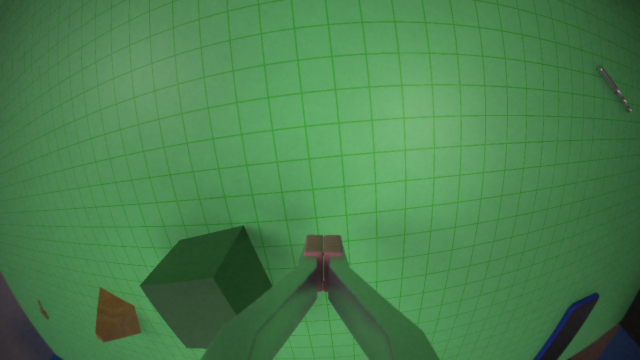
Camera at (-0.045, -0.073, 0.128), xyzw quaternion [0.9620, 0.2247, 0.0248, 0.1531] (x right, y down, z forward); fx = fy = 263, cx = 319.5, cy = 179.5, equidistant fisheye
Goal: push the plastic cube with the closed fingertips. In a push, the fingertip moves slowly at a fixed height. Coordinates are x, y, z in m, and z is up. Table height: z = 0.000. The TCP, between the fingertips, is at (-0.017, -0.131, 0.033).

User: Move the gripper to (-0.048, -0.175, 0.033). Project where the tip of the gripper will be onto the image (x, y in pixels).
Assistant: (230, 291)

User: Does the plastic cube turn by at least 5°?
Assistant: No.

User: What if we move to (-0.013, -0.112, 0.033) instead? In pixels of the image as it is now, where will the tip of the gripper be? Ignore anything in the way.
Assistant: (352, 222)
